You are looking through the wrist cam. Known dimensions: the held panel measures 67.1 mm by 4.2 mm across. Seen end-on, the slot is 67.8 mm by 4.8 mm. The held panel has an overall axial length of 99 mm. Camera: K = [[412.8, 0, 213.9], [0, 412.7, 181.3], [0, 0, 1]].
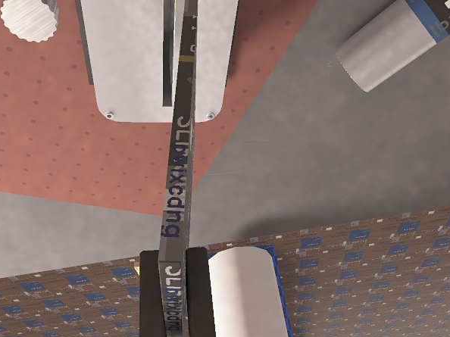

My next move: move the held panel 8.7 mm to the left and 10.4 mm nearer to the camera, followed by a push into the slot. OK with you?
No. That move goes the wrong way. Swing the held panel's tail end 6° to the right, pivoting on its leading end. Turn it 3° clockwise, as seen from its tail end. Shift the held panel 8.7 mm to the left and 10.4 mm further from the camera. Then slide it straight in.
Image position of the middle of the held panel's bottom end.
(190, 77)
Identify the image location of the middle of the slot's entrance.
(168, 51)
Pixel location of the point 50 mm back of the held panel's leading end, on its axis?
(184, 174)
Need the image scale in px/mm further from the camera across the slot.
1.9
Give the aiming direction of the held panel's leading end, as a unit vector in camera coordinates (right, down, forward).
[0.01, -0.78, 0.63]
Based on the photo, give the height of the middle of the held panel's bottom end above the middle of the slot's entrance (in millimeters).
33.4 mm
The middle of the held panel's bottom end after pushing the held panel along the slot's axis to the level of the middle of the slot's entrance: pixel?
(185, 29)
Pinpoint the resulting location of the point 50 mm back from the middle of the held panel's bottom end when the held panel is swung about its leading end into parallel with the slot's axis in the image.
(201, 176)
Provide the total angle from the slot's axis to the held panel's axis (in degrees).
6°
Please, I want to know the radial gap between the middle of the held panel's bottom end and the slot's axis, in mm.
13.6 mm
